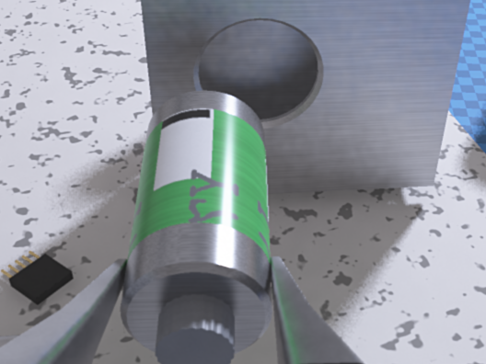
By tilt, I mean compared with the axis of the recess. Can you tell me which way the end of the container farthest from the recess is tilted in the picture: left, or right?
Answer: Left

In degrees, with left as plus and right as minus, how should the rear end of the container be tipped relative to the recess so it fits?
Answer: -3.3°

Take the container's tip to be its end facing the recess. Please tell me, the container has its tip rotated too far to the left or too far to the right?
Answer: Too far to the right.

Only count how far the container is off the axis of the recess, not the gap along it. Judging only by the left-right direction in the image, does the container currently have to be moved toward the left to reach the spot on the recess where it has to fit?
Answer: No

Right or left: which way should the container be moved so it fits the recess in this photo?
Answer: right

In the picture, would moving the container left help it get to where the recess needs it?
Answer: No

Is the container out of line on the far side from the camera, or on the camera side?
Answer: On the far side from the camera, 0.9 mm.

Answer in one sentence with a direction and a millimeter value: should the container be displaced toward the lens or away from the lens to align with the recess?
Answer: It should be displaced 0.9 mm toward the lens.

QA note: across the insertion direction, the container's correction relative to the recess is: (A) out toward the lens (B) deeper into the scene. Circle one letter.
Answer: A
